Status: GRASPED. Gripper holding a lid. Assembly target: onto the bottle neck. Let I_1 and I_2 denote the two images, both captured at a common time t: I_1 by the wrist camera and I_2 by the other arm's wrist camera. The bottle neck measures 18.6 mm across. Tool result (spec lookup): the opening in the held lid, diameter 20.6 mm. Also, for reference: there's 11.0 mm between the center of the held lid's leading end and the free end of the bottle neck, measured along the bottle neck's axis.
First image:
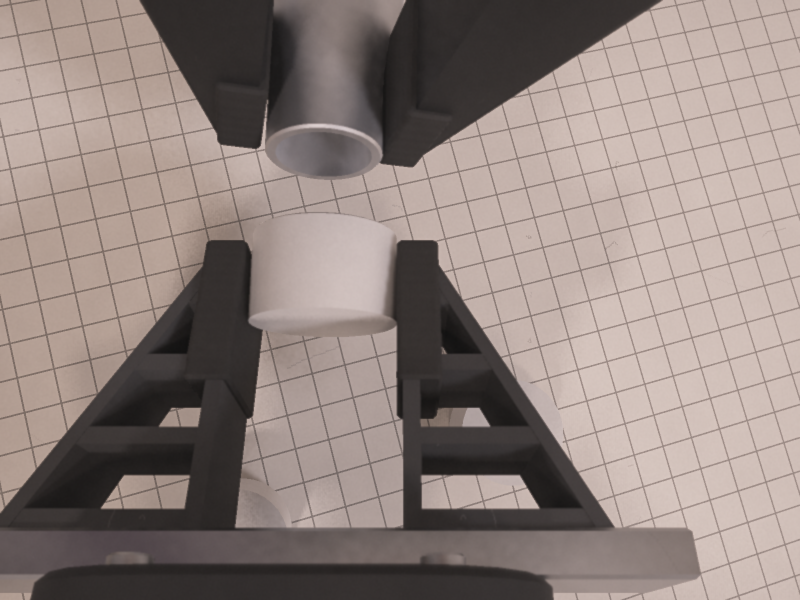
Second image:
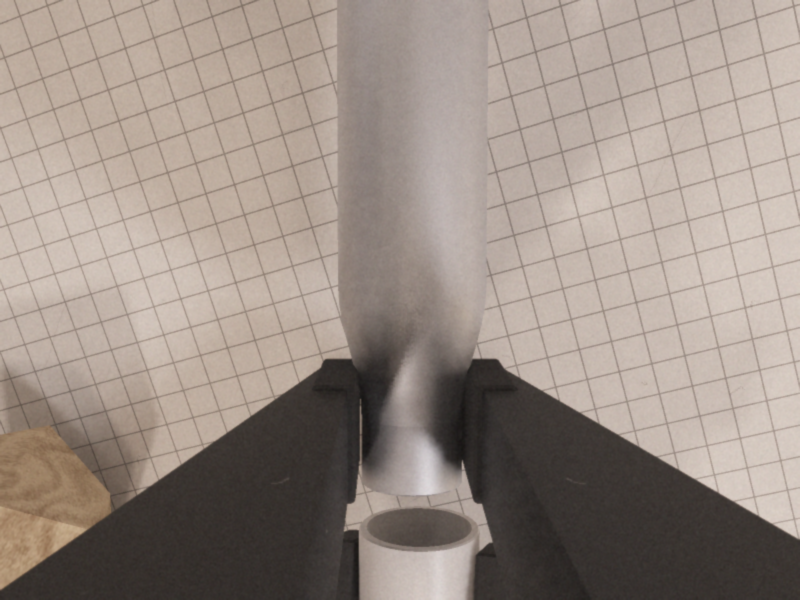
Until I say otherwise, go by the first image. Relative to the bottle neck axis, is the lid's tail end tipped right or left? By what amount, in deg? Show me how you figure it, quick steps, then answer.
Leading end at (325, 237)
10 mm back along its center line: (324, 295)
If it were straight, that would be at (324, 295)
The difference has a component of 0.1 px right
At about 6.19 px/mm, that's 0.1 / 6.19 = 0.0 mm
Its tail end leans asin(0.0 / 10) = 0° that way
So: 0 degrees

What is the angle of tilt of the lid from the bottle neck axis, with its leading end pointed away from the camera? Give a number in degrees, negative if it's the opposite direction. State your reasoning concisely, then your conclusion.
If it were straight, the lid would be seen about 70° from end-on
It's seen about 71° from end-on
Its tail end leans 71 - 70 = 1° away from the camera, so its leading end points towards the camera
So: -1

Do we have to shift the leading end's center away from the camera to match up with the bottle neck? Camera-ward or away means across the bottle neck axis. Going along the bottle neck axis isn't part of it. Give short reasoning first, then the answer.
The first image: leading end at (325, 237), bottle neck at (324, 155)
The second image: leading end at (419, 526), bottle neck at (411, 481)
Let g be the gap along the axis, d the offset away from the first image's camera, and s the offset to the right in the first image
s ≈ 0.7 mm
In the first image it looks 13.2 mm out along the axis: 0.89 g + 0.45 d = 13.2
In the second image it looks 8.5 mm out along the axis: 0.96 g - 0.28 d + 0.03 s = 8.5
Solving: g = 11.0 mm, d = 7.5 mm
So: no

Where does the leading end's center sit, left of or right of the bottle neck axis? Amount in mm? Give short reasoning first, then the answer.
Leading end at (325, 237), bottle neck at (324, 155)
Gap along the axis ≈ 11.0 mm
Pushed straight on, it lands at (327, 176)
Its miss has a component of 4.4 px right
Scale that way ≈ 6.1 px/mm
Offset = 4.4 / 6.1 = 0.7 mm
So: right, 0.7 mm

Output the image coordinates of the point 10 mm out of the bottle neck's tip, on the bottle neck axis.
(322, 214)

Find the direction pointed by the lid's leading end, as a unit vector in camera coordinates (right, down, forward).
[0.00, -0.97, 0.24]

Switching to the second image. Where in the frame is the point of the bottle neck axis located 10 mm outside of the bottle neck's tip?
(411, 534)

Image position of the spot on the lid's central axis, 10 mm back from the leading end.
(419, 575)

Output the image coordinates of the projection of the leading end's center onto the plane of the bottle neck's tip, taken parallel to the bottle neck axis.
(419, 470)

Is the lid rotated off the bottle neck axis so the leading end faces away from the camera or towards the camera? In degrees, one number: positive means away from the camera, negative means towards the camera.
-1
